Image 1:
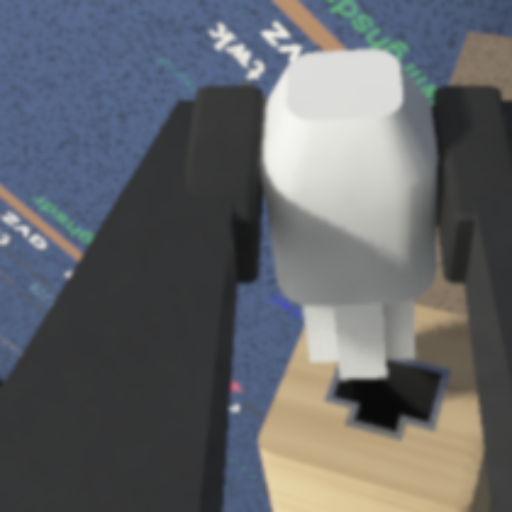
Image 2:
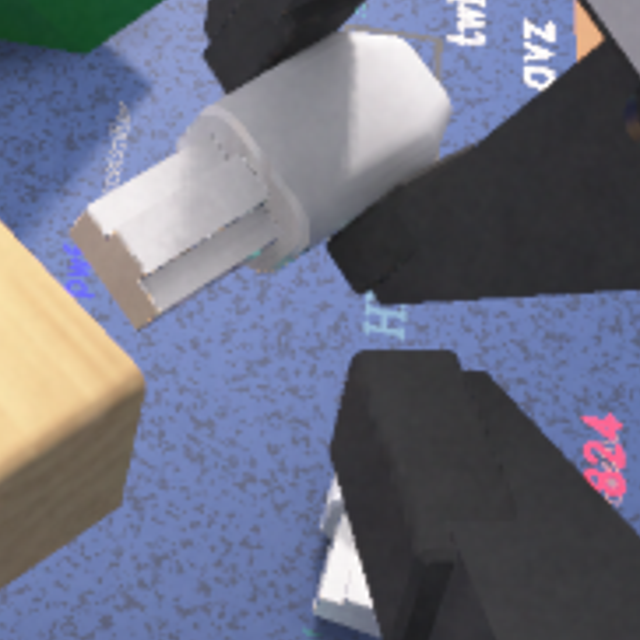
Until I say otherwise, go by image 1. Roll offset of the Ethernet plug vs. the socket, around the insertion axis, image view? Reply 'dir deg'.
ccw 19
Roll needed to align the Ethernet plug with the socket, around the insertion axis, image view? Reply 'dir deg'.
cw 19
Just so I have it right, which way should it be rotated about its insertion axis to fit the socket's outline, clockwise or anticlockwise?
Clockwise
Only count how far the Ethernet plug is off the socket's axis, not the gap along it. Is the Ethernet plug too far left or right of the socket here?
left
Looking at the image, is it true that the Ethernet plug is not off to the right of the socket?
Yes
